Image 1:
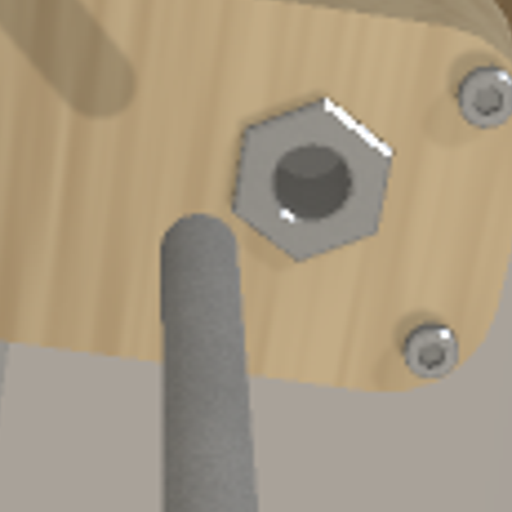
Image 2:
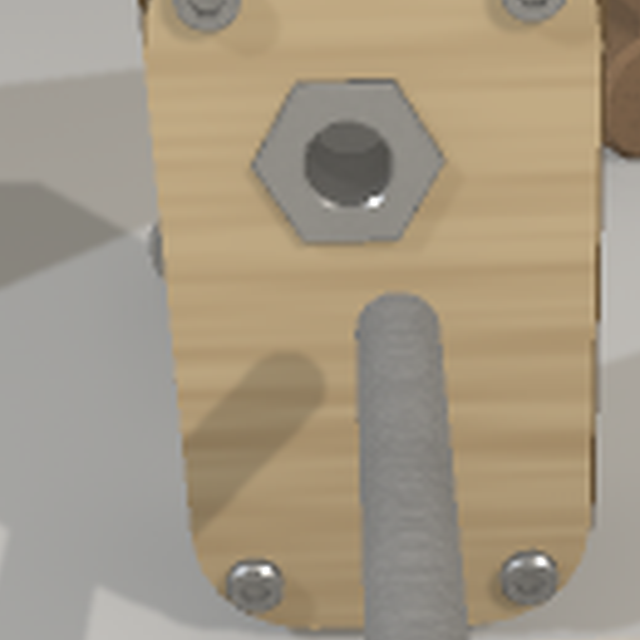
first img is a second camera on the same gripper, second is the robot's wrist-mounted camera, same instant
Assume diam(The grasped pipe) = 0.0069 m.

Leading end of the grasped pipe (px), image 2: x=397, y=331
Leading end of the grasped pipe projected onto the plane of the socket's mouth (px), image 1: x=201, y=206
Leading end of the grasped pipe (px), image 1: x=199, y=250
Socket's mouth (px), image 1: x=312, y=184
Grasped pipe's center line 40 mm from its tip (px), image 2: x=414, y=592
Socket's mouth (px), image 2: x=348, y=167
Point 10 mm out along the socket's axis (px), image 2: x=347, y=221
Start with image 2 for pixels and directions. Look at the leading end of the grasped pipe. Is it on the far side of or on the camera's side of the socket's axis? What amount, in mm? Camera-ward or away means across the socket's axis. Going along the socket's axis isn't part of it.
Far side, 9.7 mm
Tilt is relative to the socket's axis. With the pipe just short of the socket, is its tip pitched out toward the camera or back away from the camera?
Back away from the camera
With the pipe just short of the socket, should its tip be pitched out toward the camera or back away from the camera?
Out toward the camera
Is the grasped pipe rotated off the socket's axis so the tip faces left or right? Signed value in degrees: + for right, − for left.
-1.0
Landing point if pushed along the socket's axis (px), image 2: x=396, y=275
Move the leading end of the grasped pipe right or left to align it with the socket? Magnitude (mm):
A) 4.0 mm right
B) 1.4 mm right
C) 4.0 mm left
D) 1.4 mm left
C
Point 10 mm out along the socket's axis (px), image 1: x=314, y=228
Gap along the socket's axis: 9.8 mm
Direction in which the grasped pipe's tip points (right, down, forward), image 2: [-0.04, -0.60, 0.80]
